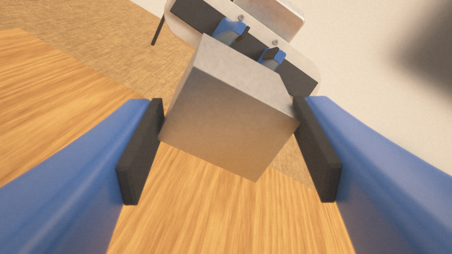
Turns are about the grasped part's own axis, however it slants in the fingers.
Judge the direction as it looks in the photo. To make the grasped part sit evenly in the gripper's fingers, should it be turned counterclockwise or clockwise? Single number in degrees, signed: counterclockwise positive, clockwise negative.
30
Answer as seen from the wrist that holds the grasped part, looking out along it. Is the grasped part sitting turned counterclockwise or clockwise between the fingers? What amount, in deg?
Clockwise, 30°
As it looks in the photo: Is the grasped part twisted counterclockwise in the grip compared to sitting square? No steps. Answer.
No
